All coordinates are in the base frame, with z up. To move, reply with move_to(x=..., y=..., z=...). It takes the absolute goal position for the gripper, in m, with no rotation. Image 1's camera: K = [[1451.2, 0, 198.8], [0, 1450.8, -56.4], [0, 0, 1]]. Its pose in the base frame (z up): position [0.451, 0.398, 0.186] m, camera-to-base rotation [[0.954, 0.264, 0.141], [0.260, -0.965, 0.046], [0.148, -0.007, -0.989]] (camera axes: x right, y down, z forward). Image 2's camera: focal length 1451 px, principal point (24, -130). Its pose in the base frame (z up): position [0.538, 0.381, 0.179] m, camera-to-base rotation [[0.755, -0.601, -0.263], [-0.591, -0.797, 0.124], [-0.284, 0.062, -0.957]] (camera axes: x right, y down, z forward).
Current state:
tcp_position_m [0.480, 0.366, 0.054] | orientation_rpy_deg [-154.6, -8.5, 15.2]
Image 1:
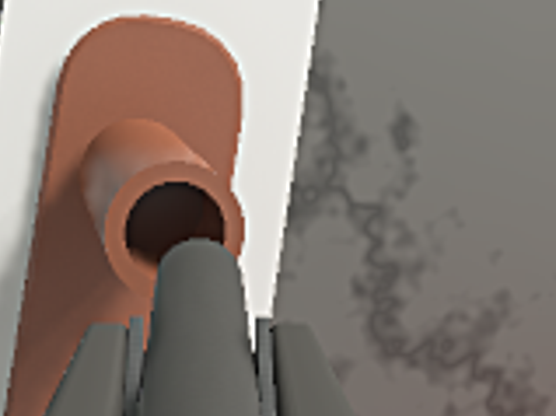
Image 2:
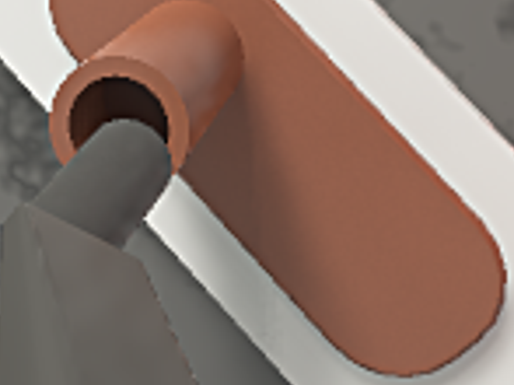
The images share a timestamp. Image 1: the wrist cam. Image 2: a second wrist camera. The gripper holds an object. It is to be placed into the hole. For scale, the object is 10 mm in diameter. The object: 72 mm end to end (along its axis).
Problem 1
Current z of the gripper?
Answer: 0.054 m

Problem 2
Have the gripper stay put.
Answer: move_to(x=0.480, y=0.366, z=0.054)

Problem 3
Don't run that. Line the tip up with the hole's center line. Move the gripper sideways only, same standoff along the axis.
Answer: move_to(x=0.478, y=0.369, z=0.054)
